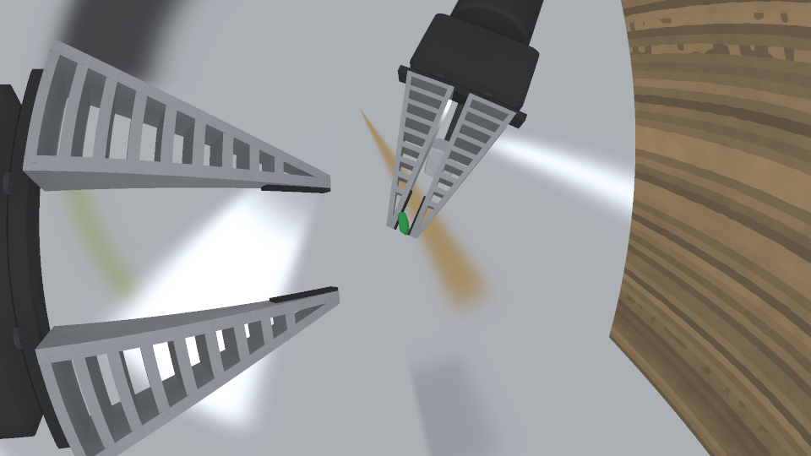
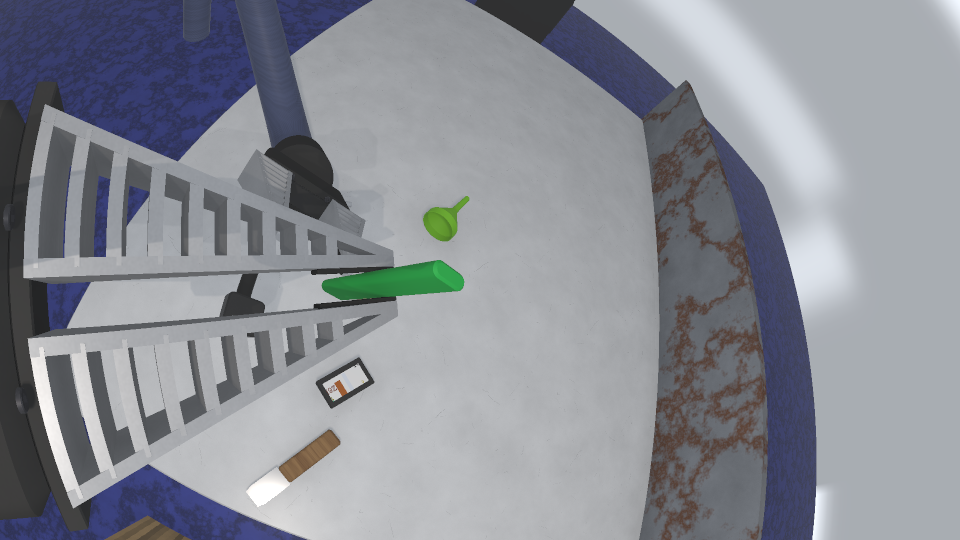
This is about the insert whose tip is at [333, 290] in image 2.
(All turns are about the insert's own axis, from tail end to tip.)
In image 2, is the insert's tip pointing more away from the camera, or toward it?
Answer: away
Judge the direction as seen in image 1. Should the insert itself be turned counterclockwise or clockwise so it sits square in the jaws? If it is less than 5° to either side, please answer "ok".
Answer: clockwise
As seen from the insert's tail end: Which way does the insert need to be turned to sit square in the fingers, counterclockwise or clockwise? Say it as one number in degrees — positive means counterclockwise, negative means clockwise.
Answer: +30
